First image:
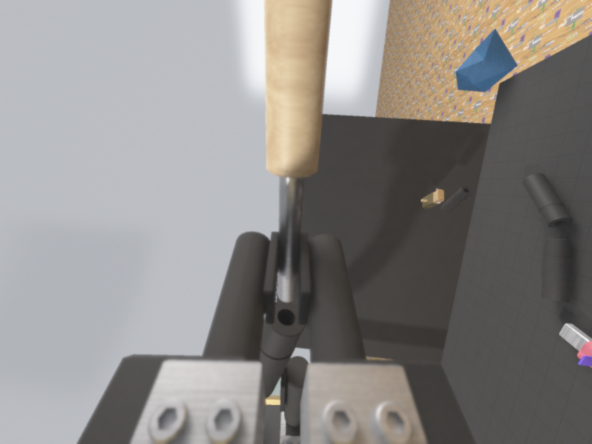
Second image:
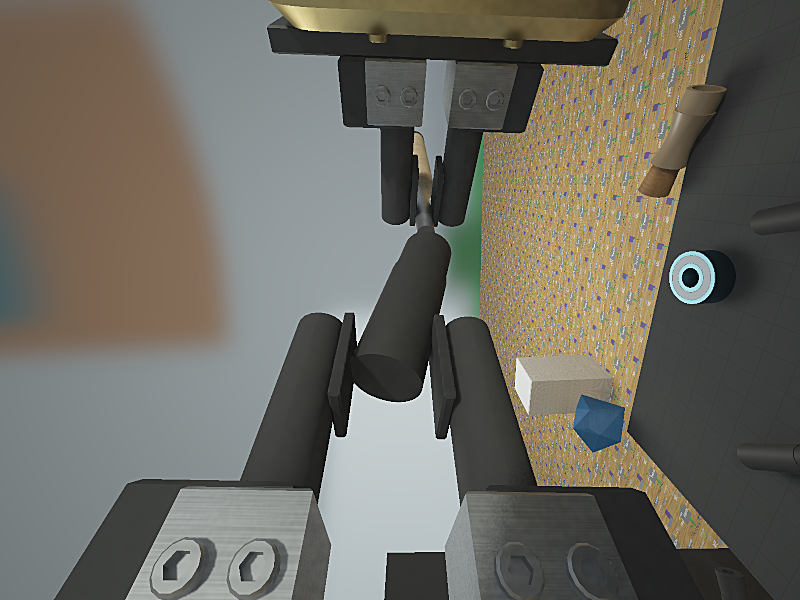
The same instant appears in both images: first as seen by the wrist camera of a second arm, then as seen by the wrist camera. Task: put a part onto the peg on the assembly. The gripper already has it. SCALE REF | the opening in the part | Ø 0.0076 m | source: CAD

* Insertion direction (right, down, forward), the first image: [0.04, -0.87, -0.48]
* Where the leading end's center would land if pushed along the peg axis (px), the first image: (287, 294)
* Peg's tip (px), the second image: (425, 234)
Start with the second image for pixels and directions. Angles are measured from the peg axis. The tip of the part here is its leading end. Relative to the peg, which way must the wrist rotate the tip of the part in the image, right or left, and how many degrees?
Left, 14.1 degrees
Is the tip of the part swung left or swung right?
It's swung right.
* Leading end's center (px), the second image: (427, 251)
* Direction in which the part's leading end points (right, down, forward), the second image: [0.24, -0.64, 0.73]
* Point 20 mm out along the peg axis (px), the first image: (286, 329)
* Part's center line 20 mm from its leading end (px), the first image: (274, 344)
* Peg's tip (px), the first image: (287, 294)
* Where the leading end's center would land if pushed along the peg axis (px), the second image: (425, 234)
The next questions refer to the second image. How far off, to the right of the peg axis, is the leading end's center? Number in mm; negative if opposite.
-0.1
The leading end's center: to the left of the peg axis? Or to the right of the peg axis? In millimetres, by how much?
0.1 mm left
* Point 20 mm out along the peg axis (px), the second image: (429, 262)
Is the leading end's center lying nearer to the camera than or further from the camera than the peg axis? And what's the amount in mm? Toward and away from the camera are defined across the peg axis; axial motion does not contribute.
0.2 mm further
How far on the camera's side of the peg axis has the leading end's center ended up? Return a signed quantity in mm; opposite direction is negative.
-0.2
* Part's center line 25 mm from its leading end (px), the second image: (412, 297)
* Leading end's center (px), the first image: (286, 317)
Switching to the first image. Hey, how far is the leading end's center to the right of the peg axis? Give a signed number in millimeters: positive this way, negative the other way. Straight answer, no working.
0.0
